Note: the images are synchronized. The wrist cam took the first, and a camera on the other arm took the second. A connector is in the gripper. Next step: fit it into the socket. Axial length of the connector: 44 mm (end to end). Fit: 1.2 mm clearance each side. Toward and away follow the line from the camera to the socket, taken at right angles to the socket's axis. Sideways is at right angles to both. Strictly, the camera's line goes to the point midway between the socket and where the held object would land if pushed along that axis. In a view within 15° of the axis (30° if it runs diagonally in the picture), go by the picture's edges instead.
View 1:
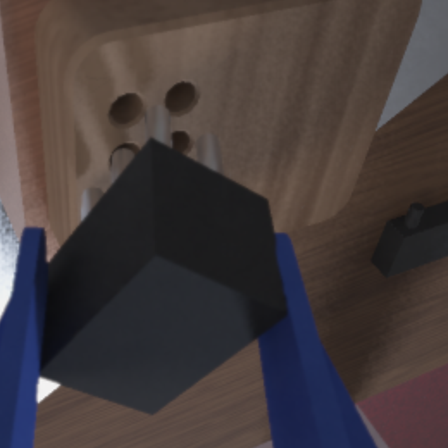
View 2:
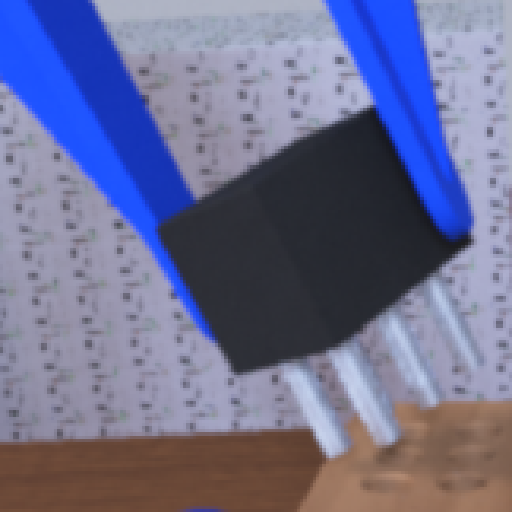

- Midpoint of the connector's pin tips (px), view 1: x=148, y=170
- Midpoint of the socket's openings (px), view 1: x=151, y=152
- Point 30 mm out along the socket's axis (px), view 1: x=216, y=244
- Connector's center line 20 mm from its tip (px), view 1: x=150, y=240
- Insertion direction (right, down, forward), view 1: [-0.38, -0.70, 0.61]
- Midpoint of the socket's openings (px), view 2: x=434, y=454
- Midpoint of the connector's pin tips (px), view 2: x=407, y=407
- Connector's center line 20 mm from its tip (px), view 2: x=351, y=299
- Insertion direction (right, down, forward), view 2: [0.06, 0.90, 0.43]
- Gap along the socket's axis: 8 mm
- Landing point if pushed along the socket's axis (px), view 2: x=410, y=450
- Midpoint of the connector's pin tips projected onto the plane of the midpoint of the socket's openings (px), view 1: x=133, y=149

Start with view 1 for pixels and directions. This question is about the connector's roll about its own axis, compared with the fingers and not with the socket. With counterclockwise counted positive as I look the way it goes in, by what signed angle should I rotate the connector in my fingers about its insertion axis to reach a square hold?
31°

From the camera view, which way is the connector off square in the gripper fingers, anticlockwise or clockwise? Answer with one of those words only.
clockwise

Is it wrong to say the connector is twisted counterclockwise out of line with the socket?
Yes

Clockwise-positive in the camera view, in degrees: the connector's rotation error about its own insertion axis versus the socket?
31°

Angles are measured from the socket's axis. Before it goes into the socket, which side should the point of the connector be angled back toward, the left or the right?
It should be angled back toward the left.

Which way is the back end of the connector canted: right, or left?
It's canted left.

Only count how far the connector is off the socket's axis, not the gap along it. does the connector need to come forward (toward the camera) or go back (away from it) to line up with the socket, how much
back, 4 mm

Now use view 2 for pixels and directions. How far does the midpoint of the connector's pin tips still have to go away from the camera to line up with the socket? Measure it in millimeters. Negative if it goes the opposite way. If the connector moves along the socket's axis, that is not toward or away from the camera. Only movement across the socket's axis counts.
-3

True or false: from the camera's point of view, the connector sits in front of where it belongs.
False
